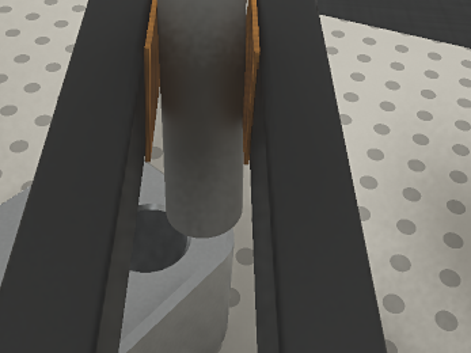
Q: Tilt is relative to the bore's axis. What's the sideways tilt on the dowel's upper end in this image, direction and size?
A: Left, 2.9°
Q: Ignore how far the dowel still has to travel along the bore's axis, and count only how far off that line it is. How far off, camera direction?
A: 7.9 mm too close to the camera.
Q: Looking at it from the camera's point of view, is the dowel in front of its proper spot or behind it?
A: front
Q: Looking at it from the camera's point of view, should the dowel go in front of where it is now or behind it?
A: behind
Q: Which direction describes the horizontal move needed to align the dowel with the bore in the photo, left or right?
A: Left
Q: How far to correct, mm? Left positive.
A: 10.4 mm
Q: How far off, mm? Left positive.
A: -10.4 mm
